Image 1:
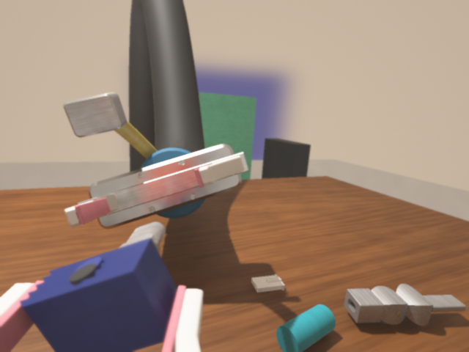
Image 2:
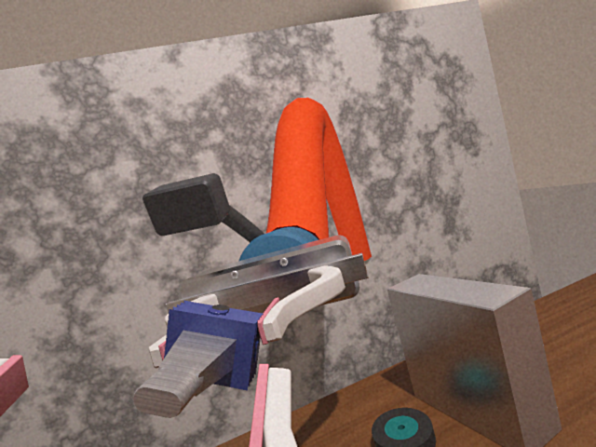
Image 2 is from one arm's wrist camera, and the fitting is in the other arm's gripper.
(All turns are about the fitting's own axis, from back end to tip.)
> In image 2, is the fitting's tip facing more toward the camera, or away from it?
toward

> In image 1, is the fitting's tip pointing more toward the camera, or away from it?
away

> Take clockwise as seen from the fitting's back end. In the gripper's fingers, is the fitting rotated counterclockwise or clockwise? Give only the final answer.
counterclockwise
